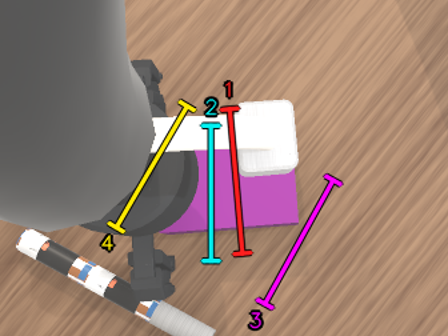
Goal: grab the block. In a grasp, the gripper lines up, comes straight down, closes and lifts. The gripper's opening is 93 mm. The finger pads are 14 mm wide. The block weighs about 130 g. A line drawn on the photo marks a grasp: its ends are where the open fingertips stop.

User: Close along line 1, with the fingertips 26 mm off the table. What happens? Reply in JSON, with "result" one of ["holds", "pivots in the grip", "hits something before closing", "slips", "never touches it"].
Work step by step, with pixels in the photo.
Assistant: Open fingertips: (229, 109) and (242, 253)
Way in: clear.
The fingers overlap it by 5 mm from their tips.
Width at the pads: 53 mm
Once gripped, the pads press on it head-on.
Weight: about 130 g
Center of mass: (229, 187), 6 mm horizontally from the middle of where it's gripped
The pads can hold that.
Answer: {"result": "holds"}
